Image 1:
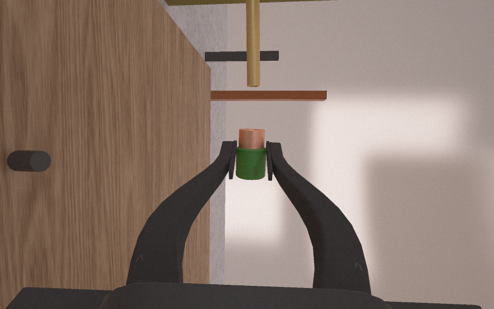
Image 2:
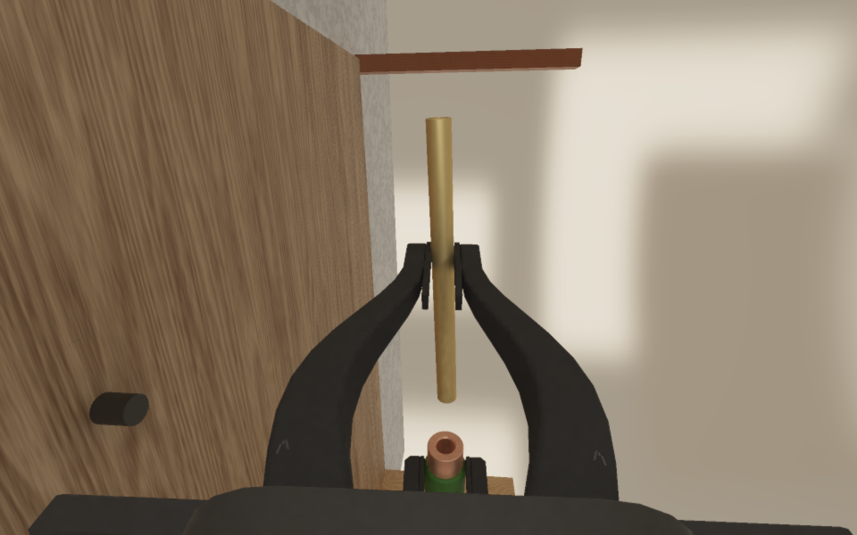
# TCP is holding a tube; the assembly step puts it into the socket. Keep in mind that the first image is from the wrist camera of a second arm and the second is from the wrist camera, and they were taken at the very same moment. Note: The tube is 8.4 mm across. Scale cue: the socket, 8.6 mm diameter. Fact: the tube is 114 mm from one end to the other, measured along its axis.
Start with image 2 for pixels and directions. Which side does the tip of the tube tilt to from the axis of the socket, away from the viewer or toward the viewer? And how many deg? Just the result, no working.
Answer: Toward, 1.5°
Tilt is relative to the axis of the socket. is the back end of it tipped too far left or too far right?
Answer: left
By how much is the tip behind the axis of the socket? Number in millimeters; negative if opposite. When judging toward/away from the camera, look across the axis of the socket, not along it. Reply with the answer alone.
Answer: 2
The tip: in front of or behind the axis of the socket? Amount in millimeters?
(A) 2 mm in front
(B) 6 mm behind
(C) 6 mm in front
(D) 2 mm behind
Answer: D
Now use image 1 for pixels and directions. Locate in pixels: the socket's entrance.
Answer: [252, 129]
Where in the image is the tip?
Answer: [253, 86]
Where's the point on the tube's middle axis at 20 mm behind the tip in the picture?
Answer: [253, 53]
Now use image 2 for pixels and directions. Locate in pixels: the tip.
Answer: [446, 396]
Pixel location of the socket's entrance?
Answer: [445, 445]
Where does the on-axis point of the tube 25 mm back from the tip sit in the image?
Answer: [445, 349]
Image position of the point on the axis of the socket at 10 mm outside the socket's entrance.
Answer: [446, 429]
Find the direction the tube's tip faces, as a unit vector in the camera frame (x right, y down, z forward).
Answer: [0.04, 0.91, 0.40]
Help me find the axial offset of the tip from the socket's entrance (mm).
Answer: 27 mm
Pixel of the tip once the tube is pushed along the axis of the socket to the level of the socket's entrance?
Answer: [445, 441]
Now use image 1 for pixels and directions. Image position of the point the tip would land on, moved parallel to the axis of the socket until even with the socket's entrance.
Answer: [252, 129]
